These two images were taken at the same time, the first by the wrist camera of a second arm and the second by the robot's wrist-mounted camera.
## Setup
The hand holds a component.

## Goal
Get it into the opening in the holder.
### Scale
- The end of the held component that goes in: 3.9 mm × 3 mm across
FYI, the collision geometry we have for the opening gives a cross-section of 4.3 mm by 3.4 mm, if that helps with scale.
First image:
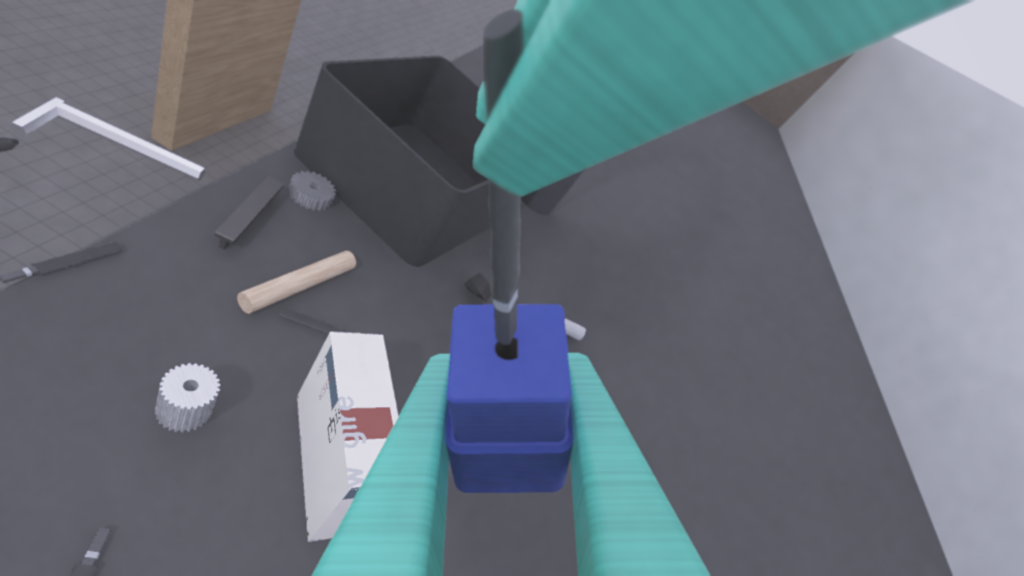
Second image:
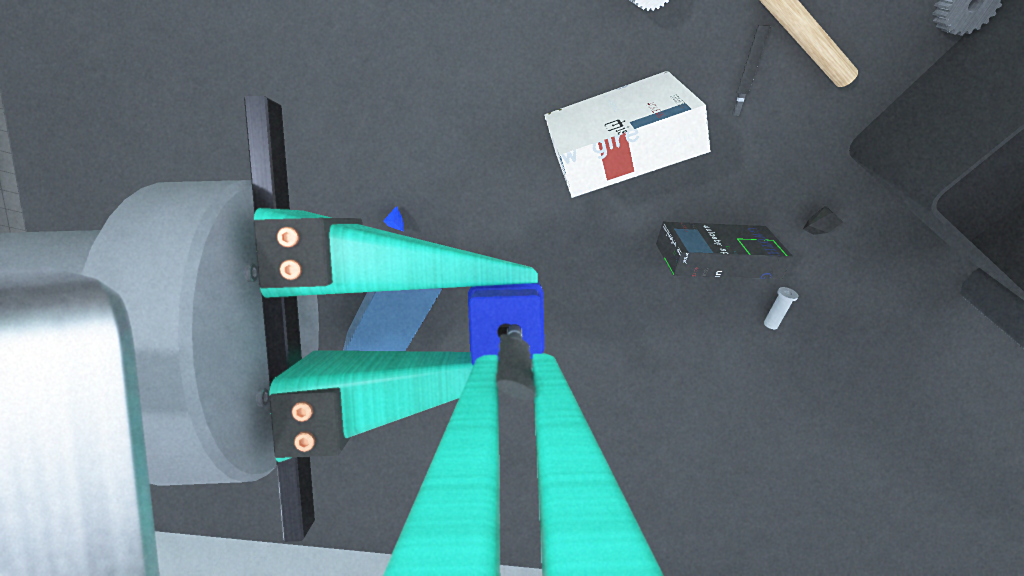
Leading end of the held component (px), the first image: (507, 335)
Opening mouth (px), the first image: (508, 348)
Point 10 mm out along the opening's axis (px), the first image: (508, 307)
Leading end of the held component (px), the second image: (514, 331)
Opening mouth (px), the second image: (505, 331)
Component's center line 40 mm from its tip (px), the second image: (515, 376)
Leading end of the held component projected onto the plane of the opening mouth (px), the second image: (514, 330)
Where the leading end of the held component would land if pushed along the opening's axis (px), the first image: (507, 336)
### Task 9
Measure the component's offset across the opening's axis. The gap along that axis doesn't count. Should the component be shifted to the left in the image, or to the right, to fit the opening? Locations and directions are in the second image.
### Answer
It should be shifted to the left.
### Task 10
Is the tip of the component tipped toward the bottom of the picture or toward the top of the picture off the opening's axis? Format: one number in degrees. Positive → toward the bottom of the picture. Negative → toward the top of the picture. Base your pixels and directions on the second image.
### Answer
0
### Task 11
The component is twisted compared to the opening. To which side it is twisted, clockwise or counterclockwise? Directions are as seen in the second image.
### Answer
Clockwise
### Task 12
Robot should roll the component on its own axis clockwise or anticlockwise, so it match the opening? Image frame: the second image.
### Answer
anticlockwise
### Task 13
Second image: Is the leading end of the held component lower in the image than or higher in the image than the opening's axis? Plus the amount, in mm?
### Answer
Higher, 0.4 mm
